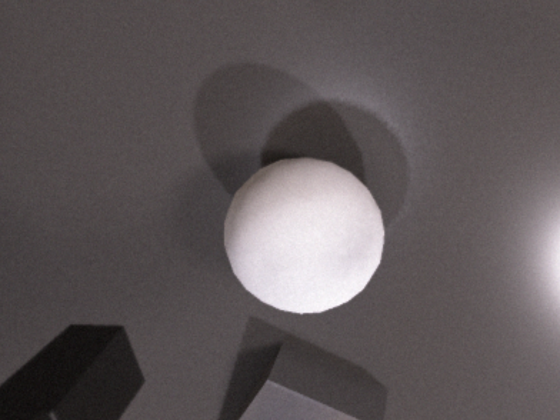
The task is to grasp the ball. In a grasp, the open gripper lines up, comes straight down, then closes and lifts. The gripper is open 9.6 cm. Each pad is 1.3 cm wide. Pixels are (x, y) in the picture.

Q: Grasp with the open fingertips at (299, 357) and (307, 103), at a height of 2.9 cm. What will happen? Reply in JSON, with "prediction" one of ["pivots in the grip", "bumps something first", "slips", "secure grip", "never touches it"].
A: {"prediction": "secure grip"}
